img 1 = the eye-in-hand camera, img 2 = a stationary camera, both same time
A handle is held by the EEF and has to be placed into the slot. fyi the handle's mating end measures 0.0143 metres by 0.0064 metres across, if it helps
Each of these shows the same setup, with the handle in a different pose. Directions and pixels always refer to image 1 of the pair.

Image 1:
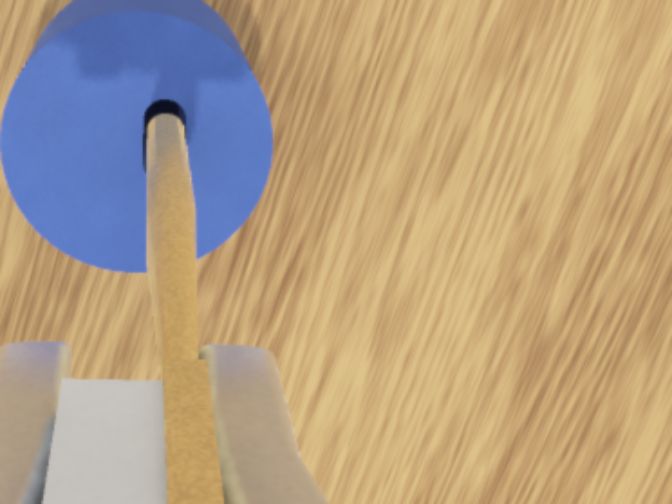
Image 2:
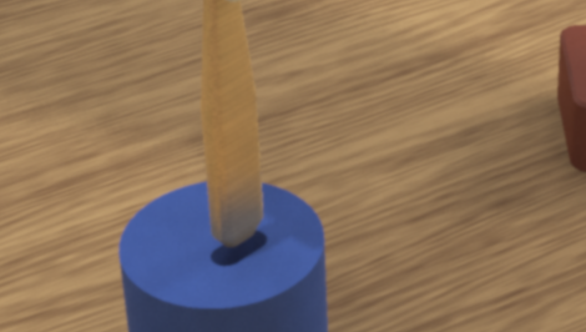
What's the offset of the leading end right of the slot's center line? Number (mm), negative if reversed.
0.0
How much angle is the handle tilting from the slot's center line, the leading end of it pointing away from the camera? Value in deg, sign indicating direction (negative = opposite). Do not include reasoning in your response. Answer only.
0
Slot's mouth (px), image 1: [164, 141]
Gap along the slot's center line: 3.2 mm

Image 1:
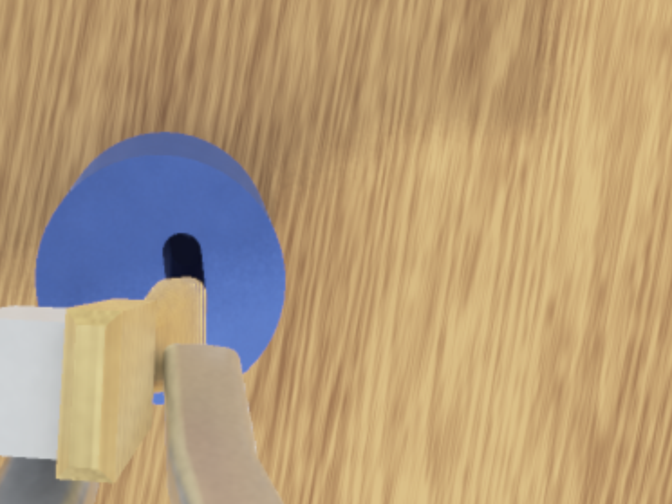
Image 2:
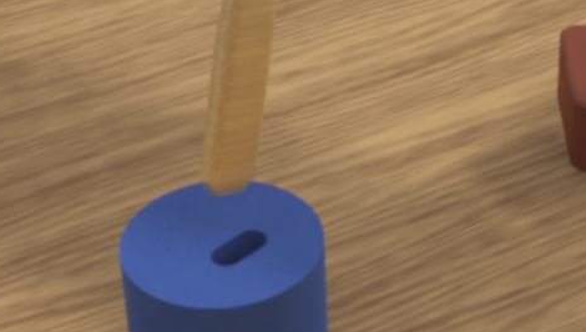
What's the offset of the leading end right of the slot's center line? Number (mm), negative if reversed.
+0.9
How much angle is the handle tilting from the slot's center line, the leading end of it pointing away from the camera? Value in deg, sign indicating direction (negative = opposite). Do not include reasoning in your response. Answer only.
+15
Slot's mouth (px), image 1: [184, 272]
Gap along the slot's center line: 19.0 mm

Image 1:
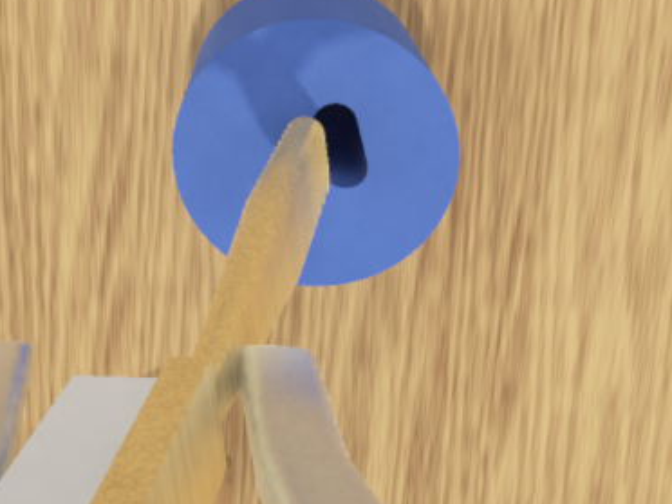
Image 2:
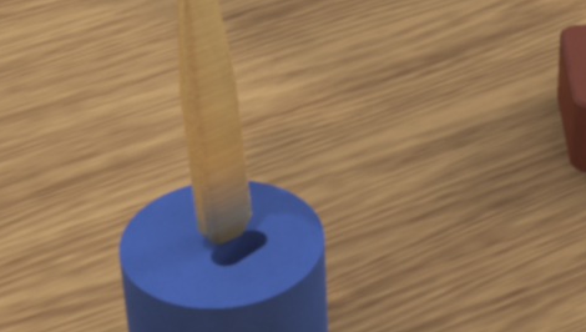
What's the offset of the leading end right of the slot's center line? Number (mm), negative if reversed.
-4.9
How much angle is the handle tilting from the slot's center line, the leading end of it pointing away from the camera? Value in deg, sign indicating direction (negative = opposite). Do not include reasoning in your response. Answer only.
+3
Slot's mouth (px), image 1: [340, 146]
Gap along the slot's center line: 0.6 mm
